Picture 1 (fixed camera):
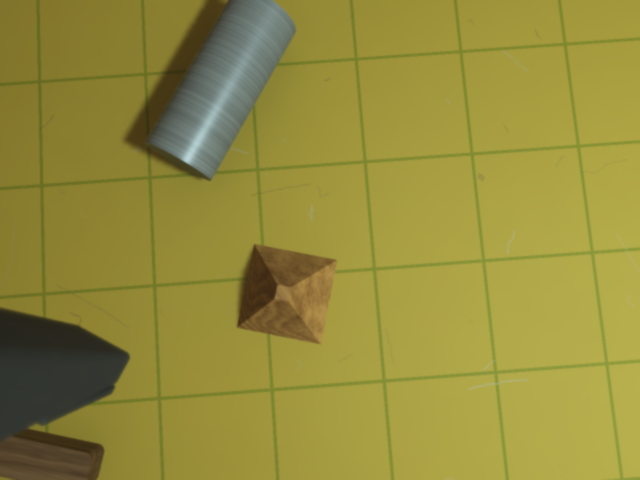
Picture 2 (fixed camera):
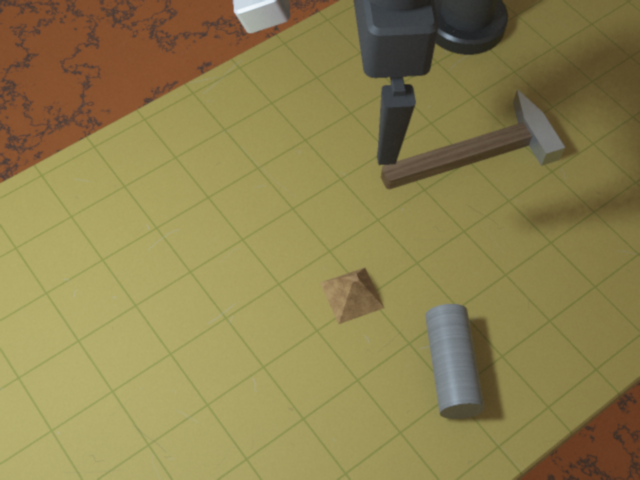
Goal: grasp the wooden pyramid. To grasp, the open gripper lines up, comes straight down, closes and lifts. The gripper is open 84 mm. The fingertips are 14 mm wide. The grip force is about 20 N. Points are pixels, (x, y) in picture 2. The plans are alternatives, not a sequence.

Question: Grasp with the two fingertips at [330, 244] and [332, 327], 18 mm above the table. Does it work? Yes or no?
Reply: No

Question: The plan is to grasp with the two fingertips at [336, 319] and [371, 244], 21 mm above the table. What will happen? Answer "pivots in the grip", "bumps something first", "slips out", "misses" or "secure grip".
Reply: slips out
